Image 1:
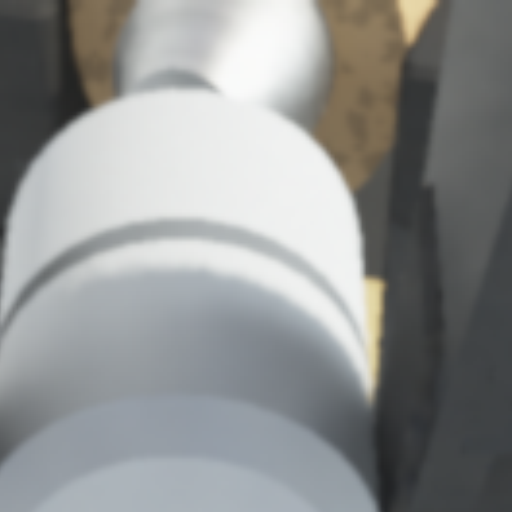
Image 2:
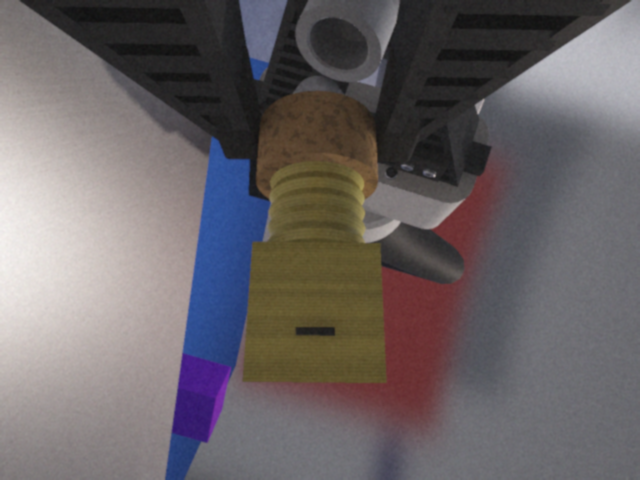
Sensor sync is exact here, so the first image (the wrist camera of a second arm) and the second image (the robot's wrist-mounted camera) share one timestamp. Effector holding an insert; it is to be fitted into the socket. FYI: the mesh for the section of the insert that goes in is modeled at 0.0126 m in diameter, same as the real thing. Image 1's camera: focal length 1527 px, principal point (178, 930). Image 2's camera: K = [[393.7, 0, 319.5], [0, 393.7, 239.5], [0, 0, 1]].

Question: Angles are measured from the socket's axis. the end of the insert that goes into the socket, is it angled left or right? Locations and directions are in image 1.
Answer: left

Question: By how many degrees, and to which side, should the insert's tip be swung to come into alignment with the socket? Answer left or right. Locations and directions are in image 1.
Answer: 19 degrees, right
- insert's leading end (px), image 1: (184, 138)
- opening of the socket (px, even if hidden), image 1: (182, 264)
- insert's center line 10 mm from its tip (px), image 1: (240, 48)
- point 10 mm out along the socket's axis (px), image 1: (184, 156)
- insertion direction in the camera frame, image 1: [-0.01, 0.85, -0.53]
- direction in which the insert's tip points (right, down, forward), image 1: [-0.34, 0.80, -0.49]
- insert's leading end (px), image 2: (318, 90)
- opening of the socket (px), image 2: (337, 47)
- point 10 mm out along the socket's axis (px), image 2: (321, 83)
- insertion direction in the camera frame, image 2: [0.34, -0.89, 0.32]
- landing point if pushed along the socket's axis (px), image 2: (337, 46)
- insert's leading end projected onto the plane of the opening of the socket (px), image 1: (182, 265)
